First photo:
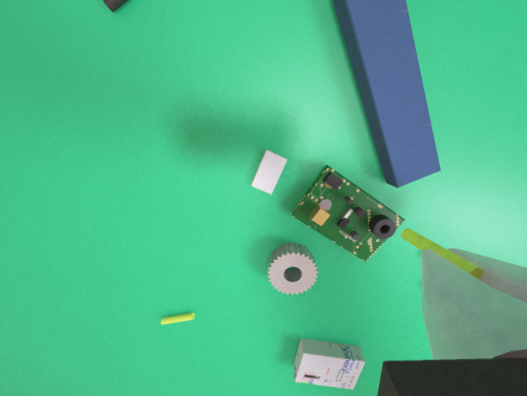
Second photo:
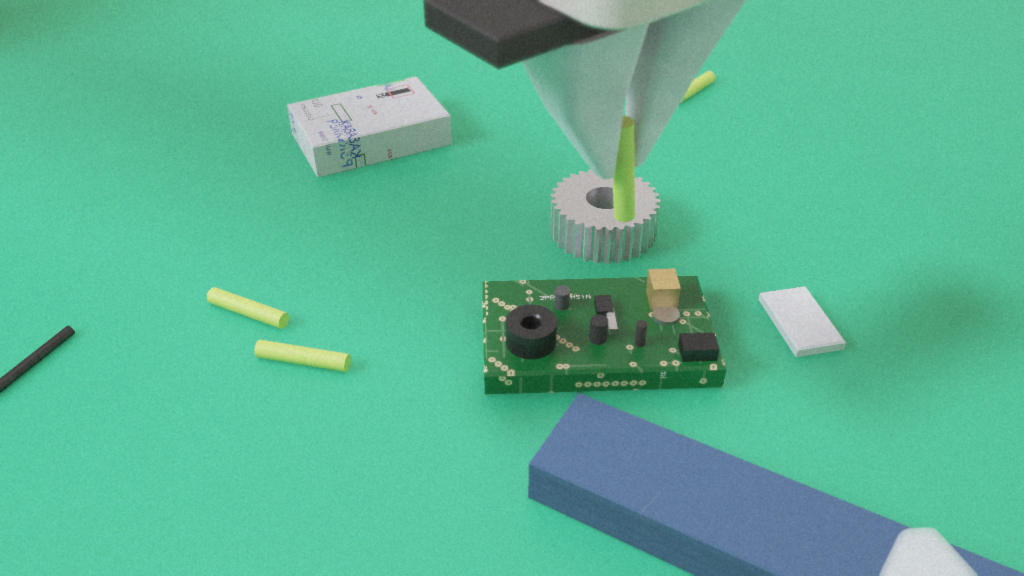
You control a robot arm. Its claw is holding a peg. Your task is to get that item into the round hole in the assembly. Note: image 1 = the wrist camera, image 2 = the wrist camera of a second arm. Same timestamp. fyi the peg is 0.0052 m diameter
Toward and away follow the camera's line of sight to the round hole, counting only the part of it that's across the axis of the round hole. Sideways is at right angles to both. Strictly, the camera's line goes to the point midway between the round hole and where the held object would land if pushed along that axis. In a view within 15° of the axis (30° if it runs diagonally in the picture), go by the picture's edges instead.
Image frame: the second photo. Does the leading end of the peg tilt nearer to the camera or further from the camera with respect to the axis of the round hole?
further
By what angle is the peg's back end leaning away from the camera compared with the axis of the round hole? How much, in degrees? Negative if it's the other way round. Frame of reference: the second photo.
-6
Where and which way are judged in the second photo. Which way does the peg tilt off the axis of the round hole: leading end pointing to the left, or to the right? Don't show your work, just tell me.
right
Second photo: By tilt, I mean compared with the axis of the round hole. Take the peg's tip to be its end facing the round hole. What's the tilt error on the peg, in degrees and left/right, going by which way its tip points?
5° right
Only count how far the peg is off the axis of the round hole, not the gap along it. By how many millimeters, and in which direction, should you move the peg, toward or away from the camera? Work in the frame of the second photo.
3.8 mm away from the camera
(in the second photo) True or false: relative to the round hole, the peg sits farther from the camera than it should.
False
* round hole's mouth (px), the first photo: (385, 229)
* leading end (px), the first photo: (406, 233)
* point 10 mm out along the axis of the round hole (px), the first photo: (393, 236)
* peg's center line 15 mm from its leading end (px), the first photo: (437, 252)
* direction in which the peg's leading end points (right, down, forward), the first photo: [-0.13, -0.28, 0.95]
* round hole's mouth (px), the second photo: (531, 321)
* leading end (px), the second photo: (624, 215)
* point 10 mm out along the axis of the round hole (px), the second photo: (531, 293)
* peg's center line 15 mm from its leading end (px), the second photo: (623, 166)
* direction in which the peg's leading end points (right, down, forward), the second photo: [0.11, 0.71, 0.70]
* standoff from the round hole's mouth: 40.0 mm
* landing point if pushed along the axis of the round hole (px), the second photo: (613, 335)
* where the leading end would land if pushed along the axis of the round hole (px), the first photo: (366, 203)
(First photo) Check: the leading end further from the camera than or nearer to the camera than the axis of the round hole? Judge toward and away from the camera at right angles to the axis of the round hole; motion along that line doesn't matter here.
nearer
